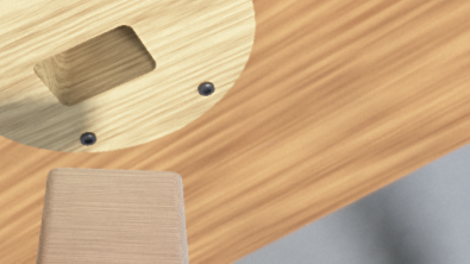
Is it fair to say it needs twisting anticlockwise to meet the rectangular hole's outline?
Yes
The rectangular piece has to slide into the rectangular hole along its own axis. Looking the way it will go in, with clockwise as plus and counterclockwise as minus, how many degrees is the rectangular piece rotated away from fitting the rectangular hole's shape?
+28°
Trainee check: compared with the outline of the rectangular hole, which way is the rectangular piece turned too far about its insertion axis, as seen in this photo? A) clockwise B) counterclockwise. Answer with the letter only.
A
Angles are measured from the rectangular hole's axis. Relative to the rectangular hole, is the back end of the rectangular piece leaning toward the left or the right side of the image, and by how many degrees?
Toward the left side, 8 degrees
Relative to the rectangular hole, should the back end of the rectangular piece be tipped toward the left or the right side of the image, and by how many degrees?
Toward the right side, 8 degrees
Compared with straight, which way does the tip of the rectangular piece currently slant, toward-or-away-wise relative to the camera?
Away from the camera
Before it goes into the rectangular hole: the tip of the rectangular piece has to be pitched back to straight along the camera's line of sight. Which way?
Toward the lens
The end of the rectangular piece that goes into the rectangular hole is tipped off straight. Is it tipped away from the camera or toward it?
away
